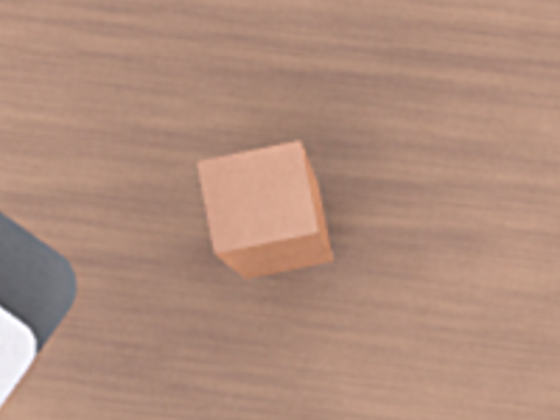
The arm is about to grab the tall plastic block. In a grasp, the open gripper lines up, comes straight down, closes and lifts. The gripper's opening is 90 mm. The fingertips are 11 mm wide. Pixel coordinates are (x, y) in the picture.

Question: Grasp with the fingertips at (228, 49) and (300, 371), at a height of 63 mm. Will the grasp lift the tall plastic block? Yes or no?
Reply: Yes
